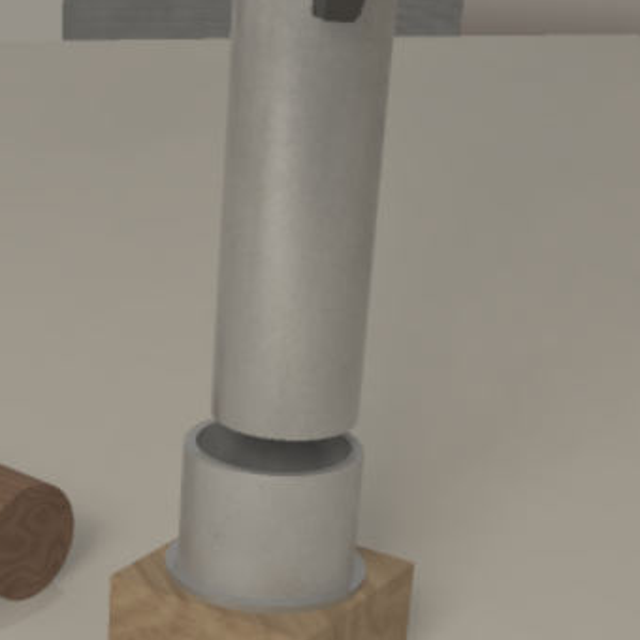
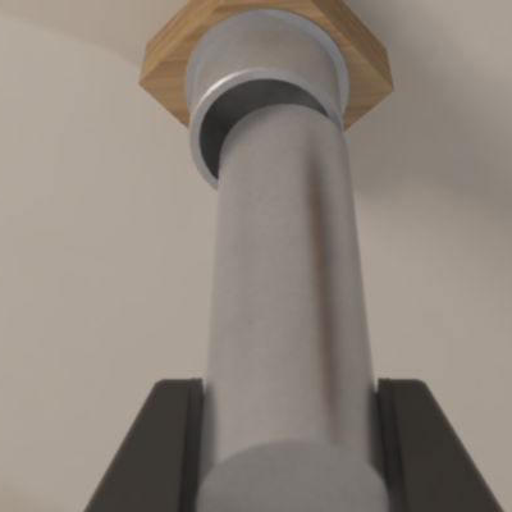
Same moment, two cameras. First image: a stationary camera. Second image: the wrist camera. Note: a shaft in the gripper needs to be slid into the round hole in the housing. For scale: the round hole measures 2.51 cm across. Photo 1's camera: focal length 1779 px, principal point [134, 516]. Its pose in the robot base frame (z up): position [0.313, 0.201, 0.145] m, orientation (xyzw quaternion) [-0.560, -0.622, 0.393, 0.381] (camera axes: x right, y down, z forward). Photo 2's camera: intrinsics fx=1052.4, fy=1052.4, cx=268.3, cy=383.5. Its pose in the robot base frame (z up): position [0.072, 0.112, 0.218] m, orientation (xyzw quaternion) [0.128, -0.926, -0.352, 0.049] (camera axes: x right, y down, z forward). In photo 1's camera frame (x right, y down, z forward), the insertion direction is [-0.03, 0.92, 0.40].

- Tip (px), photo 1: [284, 413]
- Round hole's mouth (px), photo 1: [273, 442]
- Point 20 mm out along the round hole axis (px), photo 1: [282, 323]
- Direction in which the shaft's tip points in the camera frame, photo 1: [-0.03, 0.92, 0.40]
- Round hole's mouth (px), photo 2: [266, 141]
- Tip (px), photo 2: [284, 163]
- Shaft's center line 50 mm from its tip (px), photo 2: [288, 334]
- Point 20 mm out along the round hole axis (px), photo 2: [266, 199]
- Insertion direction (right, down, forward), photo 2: [0.00, -0.67, 0.75]
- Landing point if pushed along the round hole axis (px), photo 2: [284, 153]
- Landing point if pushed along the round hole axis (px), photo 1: [282, 434]
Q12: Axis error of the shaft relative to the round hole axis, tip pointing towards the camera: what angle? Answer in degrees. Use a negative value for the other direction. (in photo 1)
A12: 0
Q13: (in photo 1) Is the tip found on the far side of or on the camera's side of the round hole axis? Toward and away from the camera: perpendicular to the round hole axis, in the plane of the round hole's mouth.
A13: Far side
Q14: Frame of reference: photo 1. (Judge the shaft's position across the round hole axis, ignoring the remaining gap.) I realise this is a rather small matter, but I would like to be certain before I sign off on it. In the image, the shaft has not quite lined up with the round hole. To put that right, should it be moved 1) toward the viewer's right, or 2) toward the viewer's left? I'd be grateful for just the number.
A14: 2
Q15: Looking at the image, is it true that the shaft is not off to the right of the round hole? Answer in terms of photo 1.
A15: No
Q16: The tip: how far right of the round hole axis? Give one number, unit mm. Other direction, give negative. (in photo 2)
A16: 3.3
